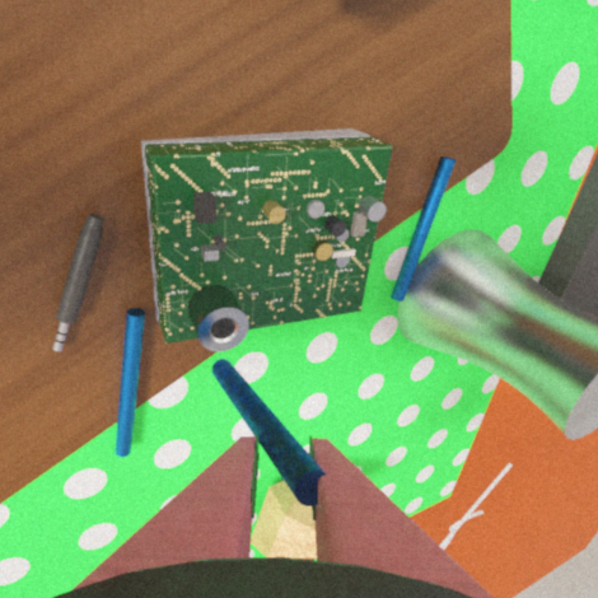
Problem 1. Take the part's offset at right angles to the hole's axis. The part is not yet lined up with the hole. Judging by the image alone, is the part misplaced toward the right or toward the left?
Toward the left

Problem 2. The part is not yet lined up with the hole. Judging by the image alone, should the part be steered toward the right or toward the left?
Toward the right

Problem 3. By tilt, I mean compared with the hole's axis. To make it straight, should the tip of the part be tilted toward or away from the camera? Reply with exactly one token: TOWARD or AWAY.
TOWARD

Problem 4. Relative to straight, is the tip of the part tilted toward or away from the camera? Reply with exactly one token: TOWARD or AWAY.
AWAY

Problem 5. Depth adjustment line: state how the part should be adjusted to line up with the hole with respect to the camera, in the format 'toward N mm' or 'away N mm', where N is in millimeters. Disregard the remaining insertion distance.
toward 7 mm
